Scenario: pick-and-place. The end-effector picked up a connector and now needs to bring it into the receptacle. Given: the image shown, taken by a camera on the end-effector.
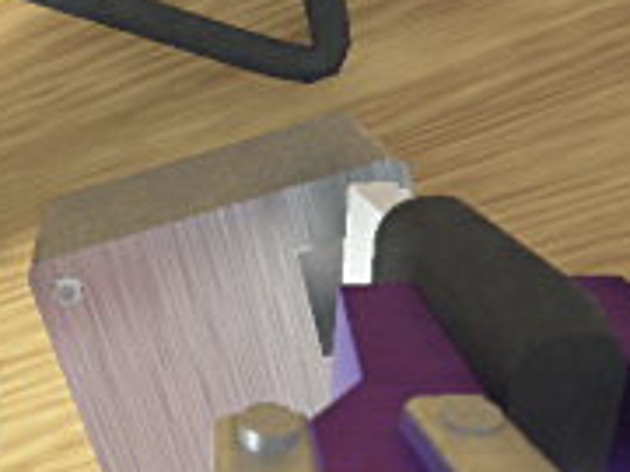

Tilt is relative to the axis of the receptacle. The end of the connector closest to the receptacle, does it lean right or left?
It leans left.
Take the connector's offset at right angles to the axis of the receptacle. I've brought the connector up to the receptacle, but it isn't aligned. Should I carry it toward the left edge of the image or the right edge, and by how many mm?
The left edge, 1.2 mm
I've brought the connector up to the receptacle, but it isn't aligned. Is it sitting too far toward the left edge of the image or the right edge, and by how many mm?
The right edge, 1.2 mm
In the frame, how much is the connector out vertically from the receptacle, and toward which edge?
12.8 mm, toward the top edge
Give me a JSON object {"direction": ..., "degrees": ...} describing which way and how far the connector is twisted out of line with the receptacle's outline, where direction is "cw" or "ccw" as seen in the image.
{"direction": "cw", "degrees": 15}
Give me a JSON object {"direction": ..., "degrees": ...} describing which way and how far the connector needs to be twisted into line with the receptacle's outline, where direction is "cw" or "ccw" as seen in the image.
{"direction": "ccw", "degrees": 15}
